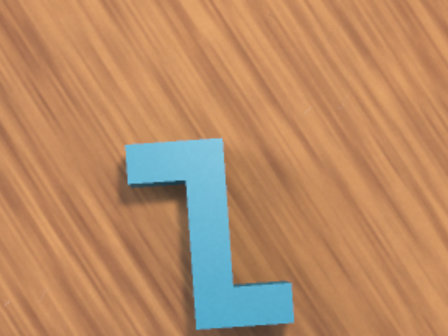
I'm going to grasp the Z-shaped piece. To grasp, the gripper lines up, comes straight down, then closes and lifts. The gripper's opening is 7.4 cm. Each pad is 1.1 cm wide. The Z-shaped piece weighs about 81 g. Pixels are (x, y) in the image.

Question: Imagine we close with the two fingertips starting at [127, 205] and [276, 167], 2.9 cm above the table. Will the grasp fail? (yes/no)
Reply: no
